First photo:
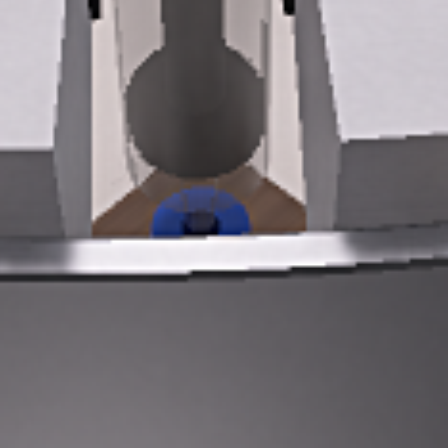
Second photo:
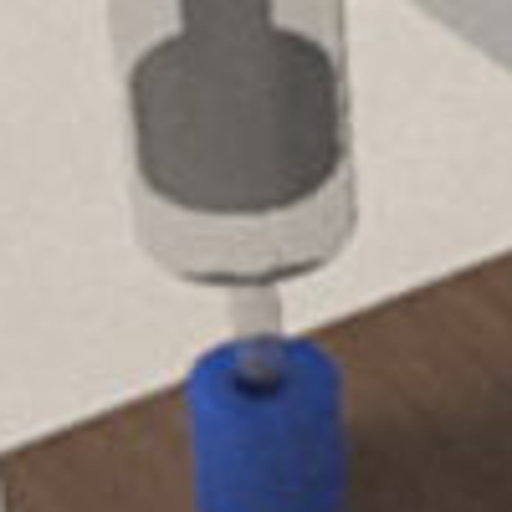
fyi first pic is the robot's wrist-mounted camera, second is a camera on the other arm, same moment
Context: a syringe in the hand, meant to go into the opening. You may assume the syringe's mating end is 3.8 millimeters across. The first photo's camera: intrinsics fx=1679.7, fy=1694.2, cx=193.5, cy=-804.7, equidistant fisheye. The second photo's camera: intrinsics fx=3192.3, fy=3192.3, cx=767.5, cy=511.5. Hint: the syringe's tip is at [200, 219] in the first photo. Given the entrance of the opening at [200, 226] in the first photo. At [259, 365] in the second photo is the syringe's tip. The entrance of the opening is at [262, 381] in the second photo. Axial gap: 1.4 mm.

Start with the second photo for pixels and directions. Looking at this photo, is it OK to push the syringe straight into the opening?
Yes. It's lined up and straight, so slide it straight in.
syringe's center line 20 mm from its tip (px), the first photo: [196, 111]
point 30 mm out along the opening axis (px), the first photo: [196, 65]
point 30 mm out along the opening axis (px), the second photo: [238, 7]
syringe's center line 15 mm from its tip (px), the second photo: [243, 185]
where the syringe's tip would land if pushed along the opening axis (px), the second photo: [260, 381]
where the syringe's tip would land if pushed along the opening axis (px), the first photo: [200, 225]
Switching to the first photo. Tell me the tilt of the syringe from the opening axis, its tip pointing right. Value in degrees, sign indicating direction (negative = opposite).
0
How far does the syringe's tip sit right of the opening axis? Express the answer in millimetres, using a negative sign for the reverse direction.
0
